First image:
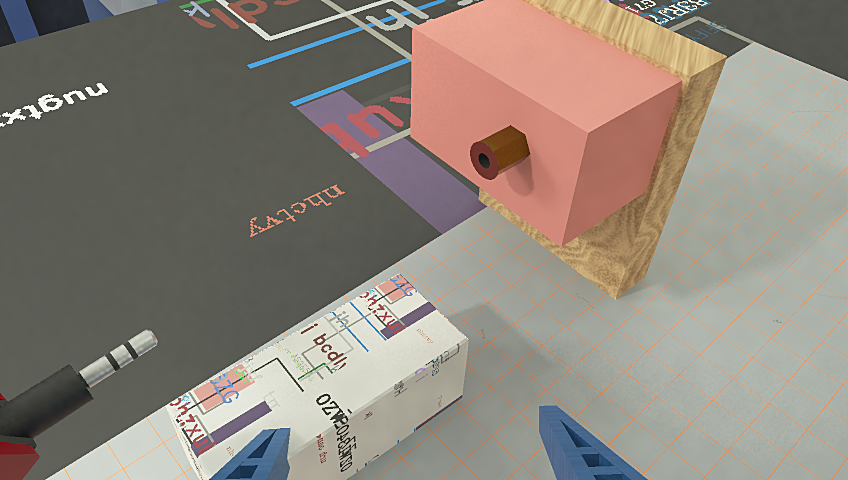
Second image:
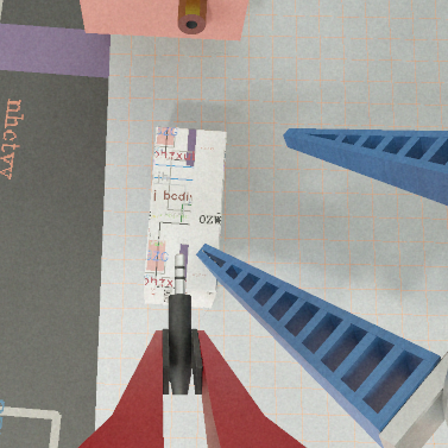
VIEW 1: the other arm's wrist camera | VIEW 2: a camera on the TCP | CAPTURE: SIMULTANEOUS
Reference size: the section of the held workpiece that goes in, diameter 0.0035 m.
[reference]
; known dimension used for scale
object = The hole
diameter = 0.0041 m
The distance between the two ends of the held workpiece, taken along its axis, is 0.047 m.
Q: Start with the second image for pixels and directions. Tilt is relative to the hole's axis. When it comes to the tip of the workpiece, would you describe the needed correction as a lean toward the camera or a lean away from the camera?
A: Away
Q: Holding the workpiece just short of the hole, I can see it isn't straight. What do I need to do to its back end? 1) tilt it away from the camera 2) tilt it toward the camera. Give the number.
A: 2
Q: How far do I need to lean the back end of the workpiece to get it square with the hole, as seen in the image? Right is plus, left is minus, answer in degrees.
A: -3°
